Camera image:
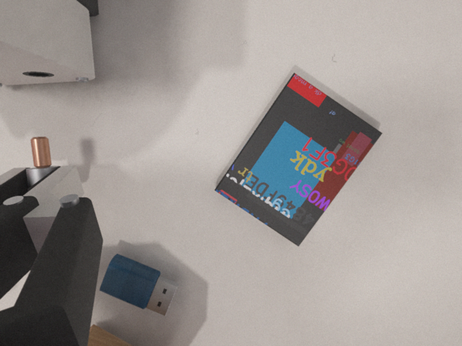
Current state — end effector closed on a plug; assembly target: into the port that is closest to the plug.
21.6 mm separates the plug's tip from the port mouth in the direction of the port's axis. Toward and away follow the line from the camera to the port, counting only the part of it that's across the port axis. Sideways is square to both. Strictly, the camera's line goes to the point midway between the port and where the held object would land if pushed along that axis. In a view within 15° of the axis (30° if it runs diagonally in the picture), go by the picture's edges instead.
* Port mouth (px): (38,74)
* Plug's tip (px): (39,136)
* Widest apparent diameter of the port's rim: 21 px
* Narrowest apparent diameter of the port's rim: 3 px
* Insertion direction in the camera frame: [-0.05, -0.99, -0.11]
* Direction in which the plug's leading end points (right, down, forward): [-0.06, -0.99, -0.11]
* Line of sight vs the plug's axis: 89°
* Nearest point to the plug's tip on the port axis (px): (45,136)
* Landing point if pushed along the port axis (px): (32,74)
